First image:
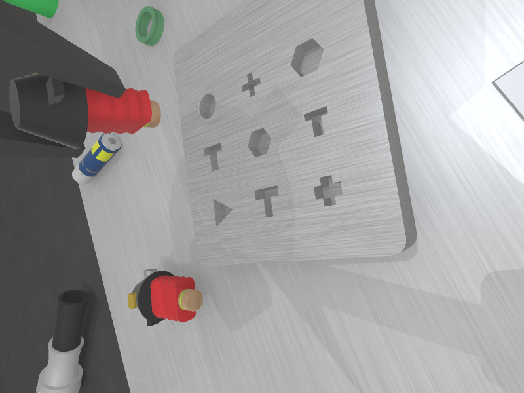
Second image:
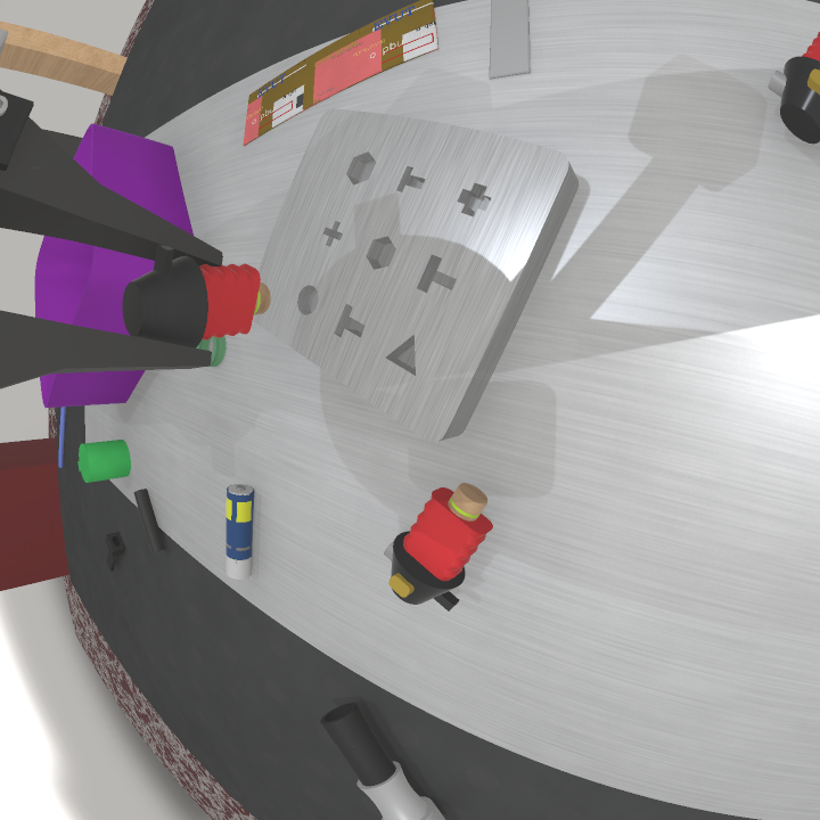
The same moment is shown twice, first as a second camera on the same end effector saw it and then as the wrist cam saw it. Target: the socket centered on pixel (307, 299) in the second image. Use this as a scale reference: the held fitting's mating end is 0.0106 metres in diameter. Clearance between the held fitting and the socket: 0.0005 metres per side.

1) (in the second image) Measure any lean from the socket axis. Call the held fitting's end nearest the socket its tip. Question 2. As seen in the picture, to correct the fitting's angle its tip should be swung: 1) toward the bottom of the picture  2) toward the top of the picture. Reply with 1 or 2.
1
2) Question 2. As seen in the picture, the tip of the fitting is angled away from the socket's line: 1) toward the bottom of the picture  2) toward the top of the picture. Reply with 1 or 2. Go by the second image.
2
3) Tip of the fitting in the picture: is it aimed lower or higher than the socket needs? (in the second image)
higher
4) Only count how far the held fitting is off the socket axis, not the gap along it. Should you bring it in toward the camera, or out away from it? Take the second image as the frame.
Out away from it
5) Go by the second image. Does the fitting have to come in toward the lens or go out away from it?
out
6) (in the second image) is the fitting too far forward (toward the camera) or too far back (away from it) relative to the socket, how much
too far forward, 9.9 mm
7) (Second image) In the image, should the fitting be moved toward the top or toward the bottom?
Top
